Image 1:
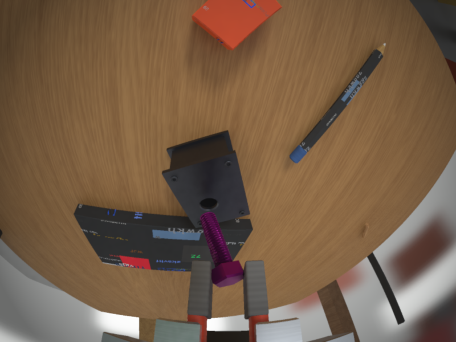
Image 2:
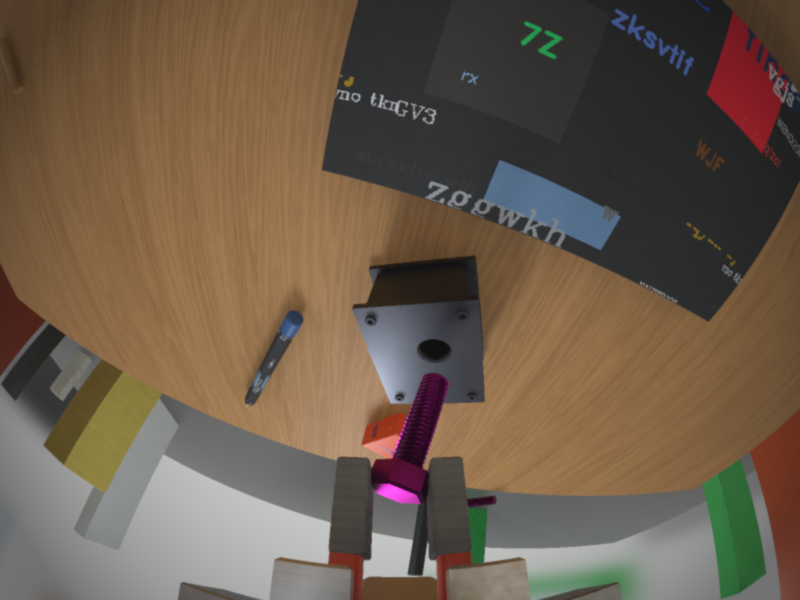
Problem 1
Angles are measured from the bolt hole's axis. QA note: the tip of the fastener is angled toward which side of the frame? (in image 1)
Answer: Left
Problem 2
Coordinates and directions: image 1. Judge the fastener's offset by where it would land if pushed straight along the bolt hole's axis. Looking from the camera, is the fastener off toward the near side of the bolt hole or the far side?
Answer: Near side
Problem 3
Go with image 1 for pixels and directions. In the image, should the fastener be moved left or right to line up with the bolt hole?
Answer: Right
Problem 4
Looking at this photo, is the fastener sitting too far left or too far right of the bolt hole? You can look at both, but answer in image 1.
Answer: It's sitting too far left.
